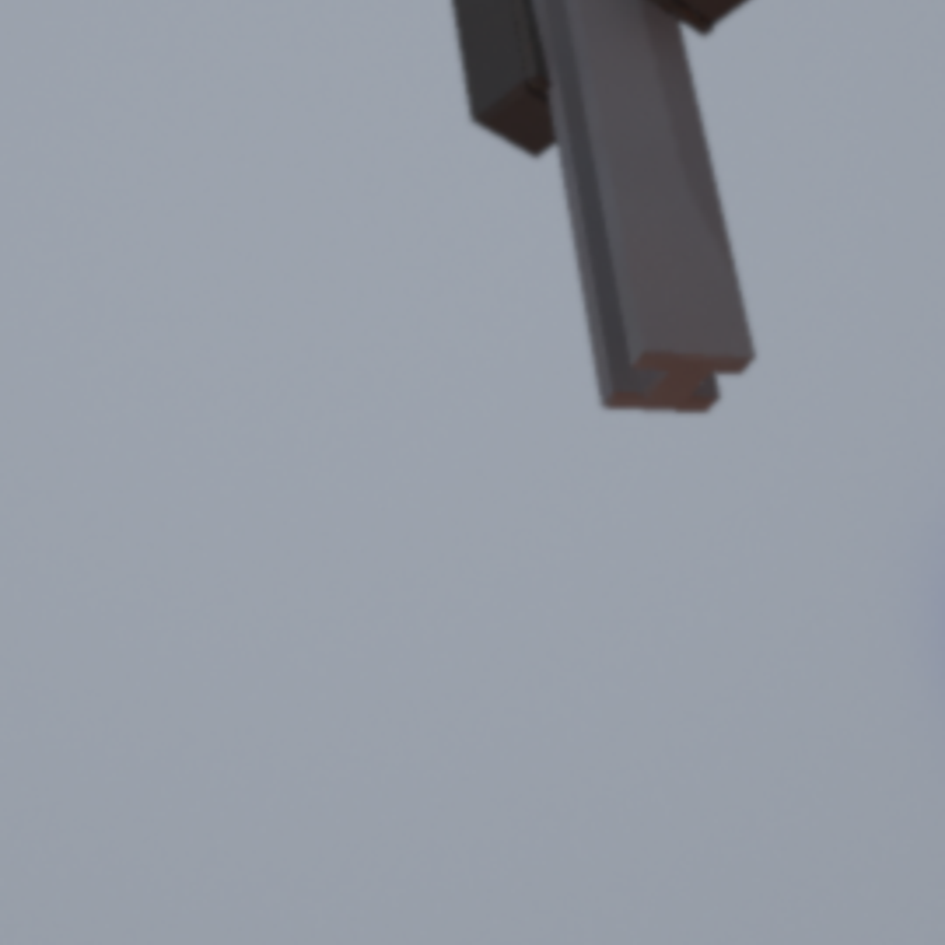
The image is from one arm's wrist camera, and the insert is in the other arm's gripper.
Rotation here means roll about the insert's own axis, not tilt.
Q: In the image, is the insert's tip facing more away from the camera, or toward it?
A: Toward
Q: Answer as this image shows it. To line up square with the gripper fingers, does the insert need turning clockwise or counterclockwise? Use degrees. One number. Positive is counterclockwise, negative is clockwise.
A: -28
